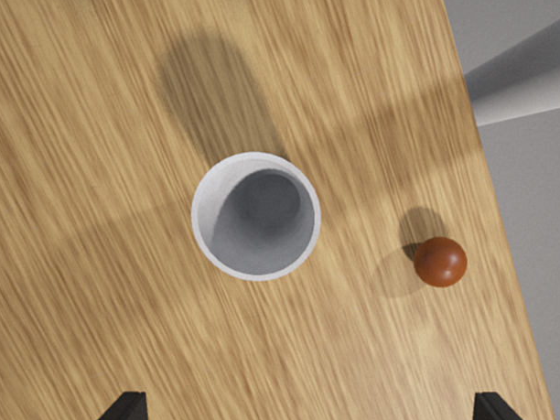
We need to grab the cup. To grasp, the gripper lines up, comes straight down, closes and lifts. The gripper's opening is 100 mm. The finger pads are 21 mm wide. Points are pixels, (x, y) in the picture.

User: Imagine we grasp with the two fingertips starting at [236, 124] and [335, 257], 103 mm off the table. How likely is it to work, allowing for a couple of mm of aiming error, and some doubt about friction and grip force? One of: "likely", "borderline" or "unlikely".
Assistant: borderline
